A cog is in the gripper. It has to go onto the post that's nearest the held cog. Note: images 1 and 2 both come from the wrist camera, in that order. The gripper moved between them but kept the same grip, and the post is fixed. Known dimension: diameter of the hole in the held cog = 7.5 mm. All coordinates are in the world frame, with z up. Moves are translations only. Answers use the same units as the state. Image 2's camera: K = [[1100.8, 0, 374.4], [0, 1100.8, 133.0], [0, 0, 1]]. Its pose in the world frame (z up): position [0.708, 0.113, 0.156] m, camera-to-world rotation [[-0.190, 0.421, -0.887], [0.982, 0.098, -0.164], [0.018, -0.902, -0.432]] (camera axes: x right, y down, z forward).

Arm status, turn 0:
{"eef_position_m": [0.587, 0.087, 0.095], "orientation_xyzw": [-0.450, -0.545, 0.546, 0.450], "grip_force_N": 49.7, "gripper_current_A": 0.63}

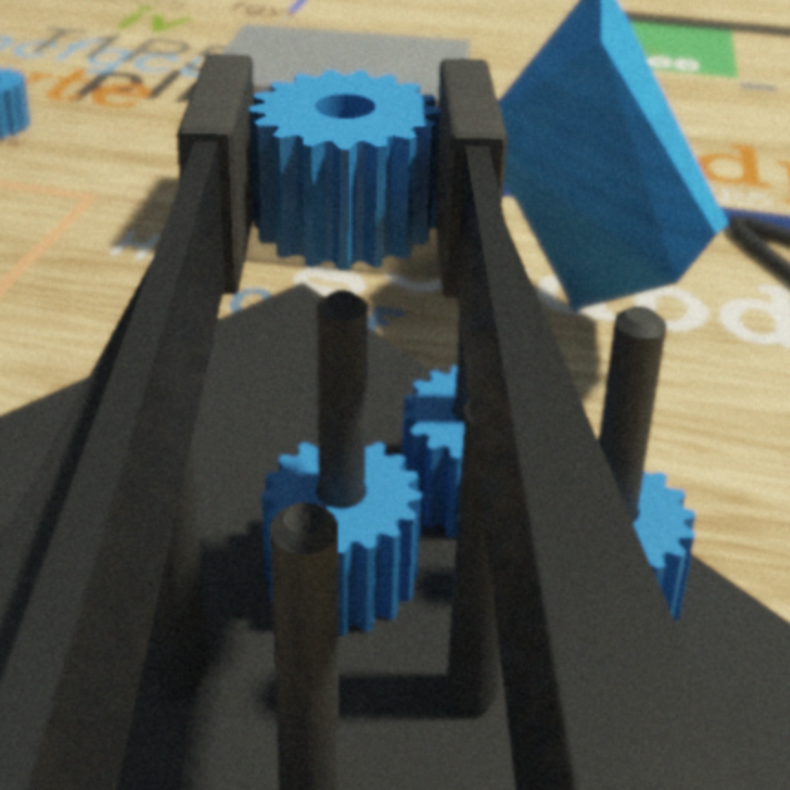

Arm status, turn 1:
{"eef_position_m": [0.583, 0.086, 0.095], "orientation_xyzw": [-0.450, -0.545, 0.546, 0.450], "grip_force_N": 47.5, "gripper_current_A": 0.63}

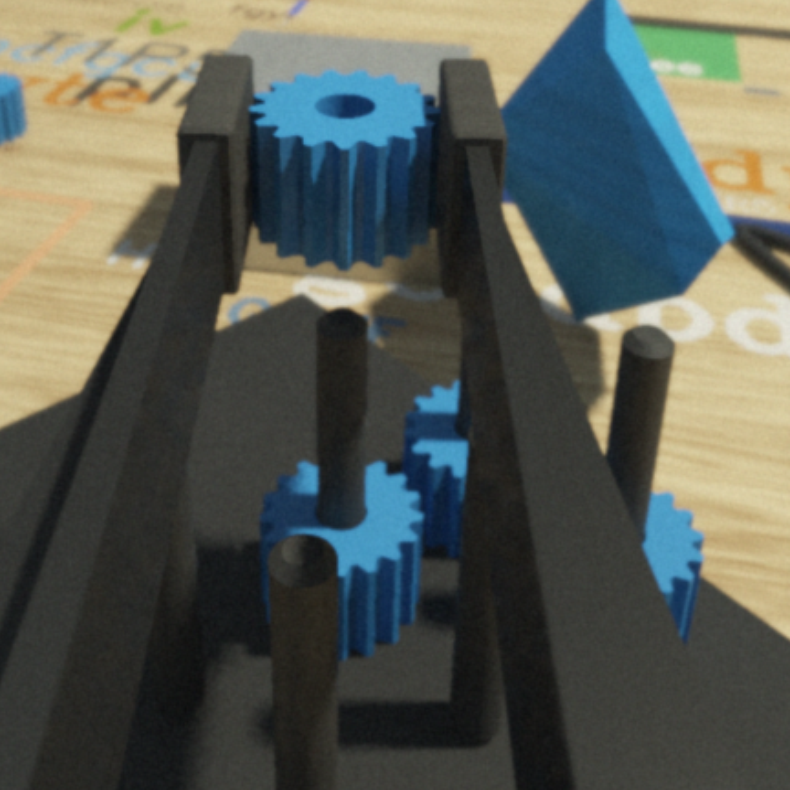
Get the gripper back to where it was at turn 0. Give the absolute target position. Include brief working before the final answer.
Now at [0.583, 0.086, 0.095]
Move by [0.004, 0.001, 0.000]
x: 0.583 + 0.004 = 0.587
y: 0.086 + 0.001 = 0.087
z: 0.095 + 0.000 = 0.095
=> [0.587, 0.087, 0.095]
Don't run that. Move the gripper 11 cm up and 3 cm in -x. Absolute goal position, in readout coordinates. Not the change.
[0.553, 0.086, 0.205]
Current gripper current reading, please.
0.63 A
